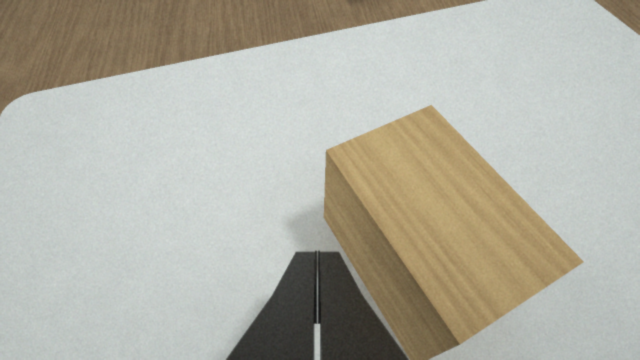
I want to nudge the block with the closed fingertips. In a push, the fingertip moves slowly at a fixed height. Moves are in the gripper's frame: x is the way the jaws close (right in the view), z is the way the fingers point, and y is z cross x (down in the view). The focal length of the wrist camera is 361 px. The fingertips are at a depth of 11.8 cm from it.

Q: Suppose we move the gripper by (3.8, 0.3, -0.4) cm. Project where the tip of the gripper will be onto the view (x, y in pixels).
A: (436, 282)

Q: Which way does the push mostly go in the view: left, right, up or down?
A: right

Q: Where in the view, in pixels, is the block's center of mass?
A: (422, 234)

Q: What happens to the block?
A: It slides, and turns counterclockwise by about 25° (seen from above).

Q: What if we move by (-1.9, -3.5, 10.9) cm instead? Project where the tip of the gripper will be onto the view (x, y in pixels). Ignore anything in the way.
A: (284, 105)

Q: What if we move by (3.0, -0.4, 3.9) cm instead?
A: (387, 207)

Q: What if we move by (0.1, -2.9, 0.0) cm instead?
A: (322, 186)
